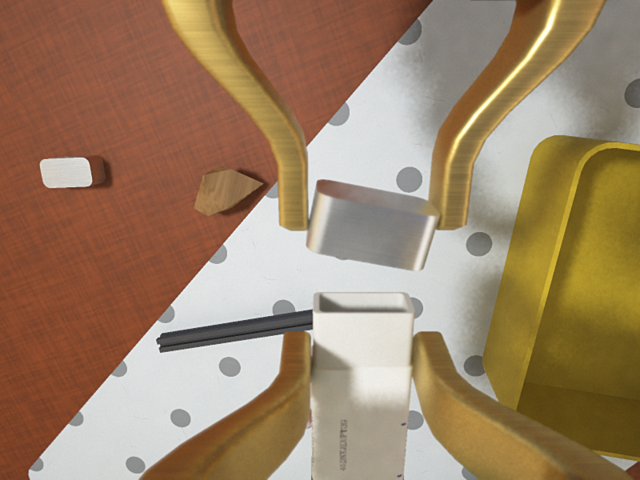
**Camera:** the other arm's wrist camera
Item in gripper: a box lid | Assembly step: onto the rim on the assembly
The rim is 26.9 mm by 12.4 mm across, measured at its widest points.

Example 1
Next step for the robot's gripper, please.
Swing the box lid's tail end 11° to the left, pivoting on its leading end. Shift the box lid 5.6 mm toward the viewer. Then slide it straight on.

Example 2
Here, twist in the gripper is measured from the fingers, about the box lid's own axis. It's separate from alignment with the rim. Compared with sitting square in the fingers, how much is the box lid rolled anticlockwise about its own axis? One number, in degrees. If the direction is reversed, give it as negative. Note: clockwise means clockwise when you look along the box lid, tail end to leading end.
0

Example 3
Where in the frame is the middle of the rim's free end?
(362, 302)

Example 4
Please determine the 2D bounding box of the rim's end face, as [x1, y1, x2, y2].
[312, 291, 416, 313]

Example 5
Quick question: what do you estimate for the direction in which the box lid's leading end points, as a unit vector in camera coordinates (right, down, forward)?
[-0.20, 0.92, 0.35]

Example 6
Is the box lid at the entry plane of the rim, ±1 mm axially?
No

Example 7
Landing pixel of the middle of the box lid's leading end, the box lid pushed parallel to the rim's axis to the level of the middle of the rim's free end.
(361, 292)
